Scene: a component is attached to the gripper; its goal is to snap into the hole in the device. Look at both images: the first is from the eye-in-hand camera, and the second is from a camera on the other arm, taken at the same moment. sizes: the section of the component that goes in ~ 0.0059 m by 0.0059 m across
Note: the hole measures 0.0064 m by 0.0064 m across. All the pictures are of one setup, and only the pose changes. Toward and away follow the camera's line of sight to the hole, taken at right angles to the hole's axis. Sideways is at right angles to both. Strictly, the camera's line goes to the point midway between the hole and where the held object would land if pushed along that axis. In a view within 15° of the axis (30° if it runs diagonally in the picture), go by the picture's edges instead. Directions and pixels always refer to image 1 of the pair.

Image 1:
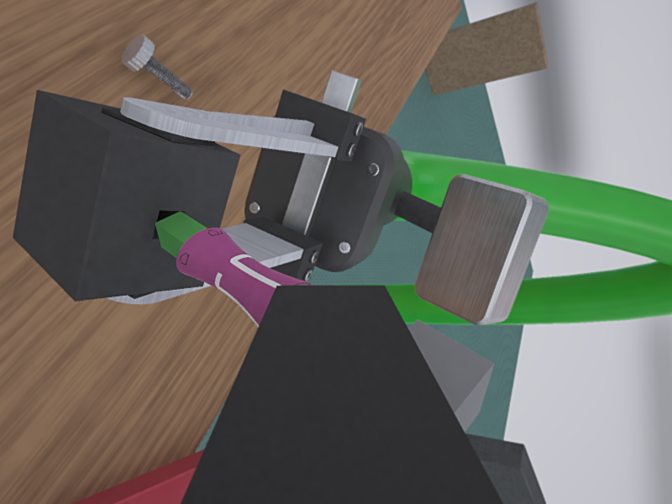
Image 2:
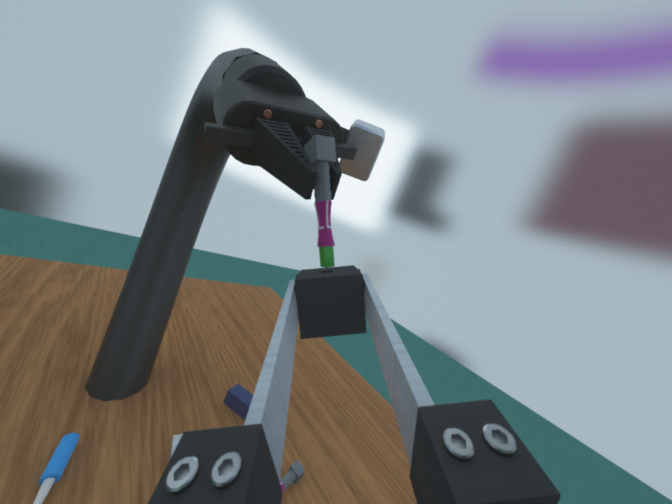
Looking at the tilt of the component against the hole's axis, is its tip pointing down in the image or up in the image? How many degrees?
0 deg
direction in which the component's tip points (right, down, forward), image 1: [-0.74, -0.40, 0.55]
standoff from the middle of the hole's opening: 3 mm

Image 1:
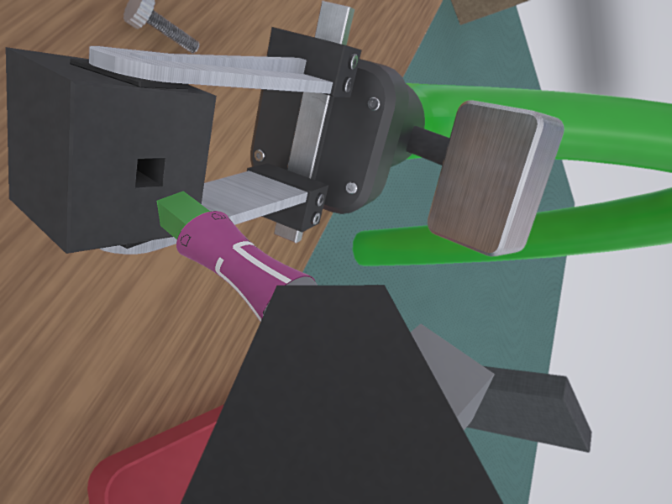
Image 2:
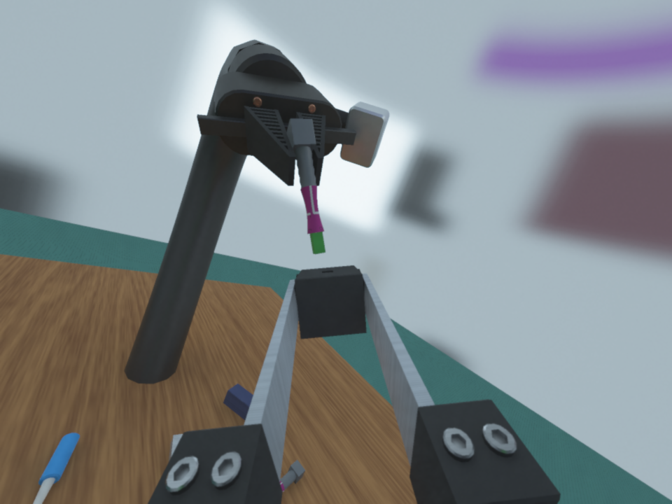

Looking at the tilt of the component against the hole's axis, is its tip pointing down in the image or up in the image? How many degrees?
up, 3 deg
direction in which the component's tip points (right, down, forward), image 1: [-0.72, -0.48, 0.51]
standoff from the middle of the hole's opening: 11 mm

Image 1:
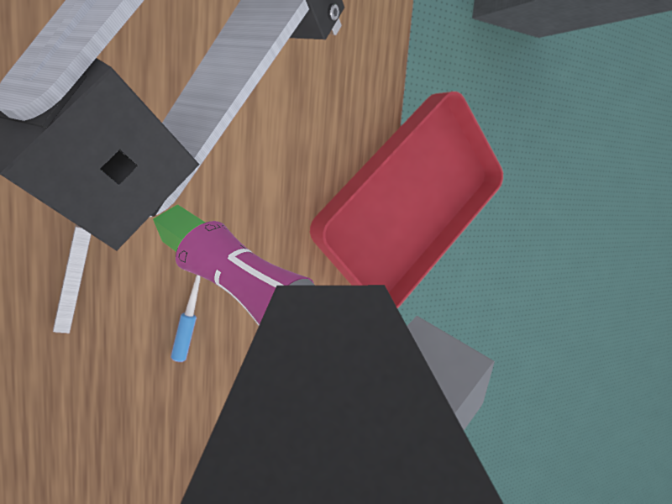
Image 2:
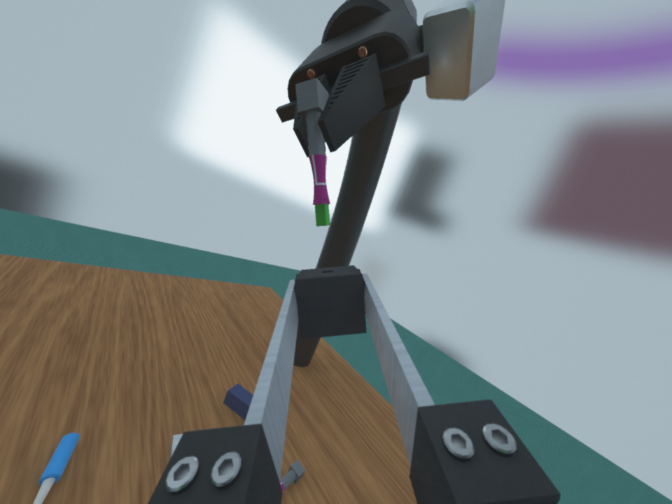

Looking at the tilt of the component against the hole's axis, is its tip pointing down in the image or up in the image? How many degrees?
down, 4 deg
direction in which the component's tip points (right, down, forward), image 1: [-0.74, -0.41, 0.54]
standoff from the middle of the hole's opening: 25 mm

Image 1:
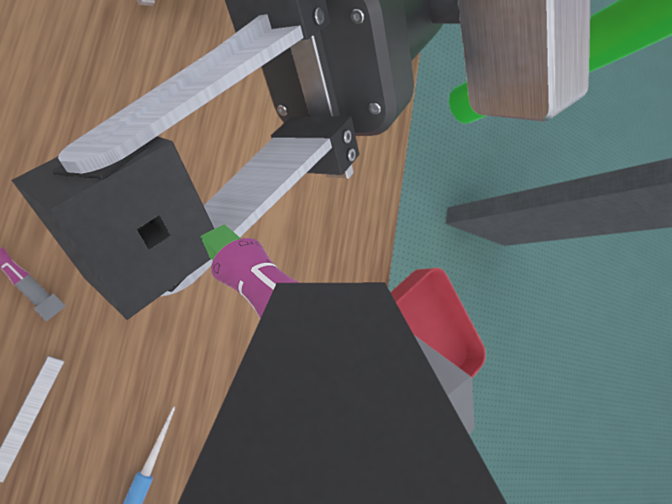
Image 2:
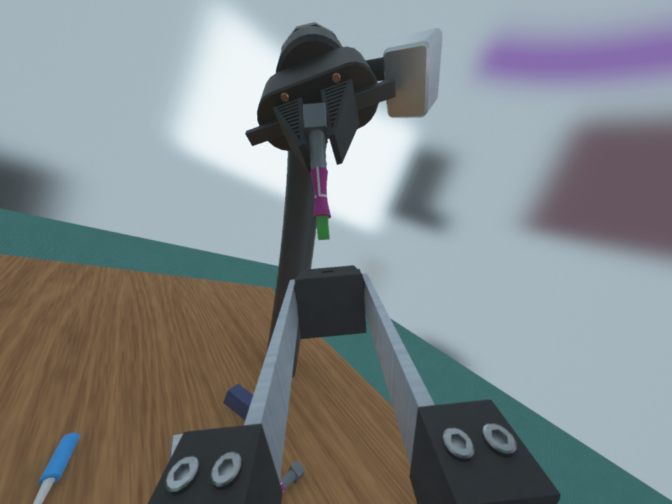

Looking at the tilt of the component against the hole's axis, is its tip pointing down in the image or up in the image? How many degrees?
up, 8 deg
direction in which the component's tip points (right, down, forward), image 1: [-0.56, -0.37, 0.74]
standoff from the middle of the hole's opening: 18 mm
